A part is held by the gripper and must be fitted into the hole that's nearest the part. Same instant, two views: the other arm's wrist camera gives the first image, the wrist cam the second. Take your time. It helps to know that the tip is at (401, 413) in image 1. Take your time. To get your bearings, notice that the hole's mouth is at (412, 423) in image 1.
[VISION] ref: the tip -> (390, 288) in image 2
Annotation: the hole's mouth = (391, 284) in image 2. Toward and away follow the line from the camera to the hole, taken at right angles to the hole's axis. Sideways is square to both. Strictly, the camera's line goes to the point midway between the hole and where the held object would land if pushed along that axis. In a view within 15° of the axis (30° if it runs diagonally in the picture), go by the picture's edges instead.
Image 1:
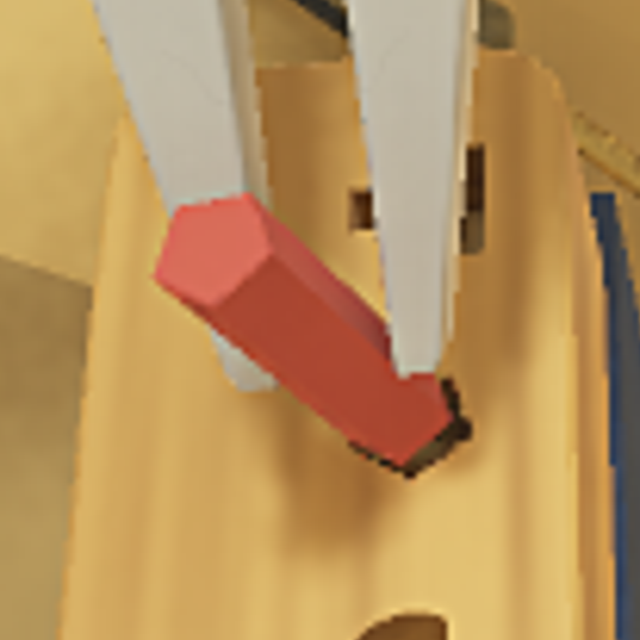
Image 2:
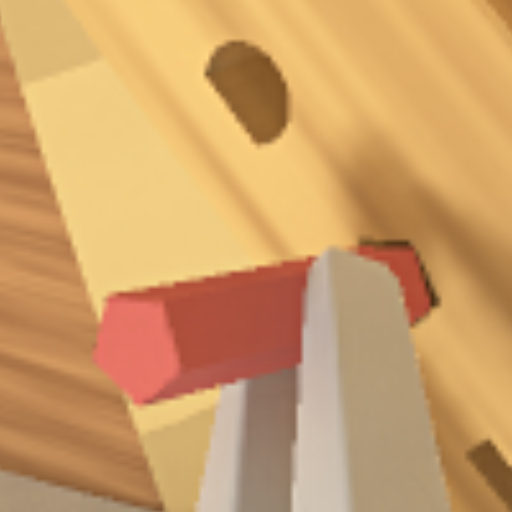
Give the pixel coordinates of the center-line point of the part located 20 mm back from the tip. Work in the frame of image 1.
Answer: (284, 311)

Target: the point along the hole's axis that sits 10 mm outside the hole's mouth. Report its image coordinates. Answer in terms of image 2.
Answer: (315, 331)

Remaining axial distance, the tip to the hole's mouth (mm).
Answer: 1.1 mm

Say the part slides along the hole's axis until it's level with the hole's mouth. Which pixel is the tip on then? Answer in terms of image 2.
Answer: (398, 284)

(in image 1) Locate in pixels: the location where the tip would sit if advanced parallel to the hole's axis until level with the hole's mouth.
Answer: (403, 421)

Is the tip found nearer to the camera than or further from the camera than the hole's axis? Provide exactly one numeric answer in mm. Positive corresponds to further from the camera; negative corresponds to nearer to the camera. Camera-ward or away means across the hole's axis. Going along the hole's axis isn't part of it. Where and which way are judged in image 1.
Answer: 0.5

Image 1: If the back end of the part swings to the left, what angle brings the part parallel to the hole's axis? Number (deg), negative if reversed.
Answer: -13

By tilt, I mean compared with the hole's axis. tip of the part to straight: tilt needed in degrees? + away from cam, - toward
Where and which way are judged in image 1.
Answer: -5°

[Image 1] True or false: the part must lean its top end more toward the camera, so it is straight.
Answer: False
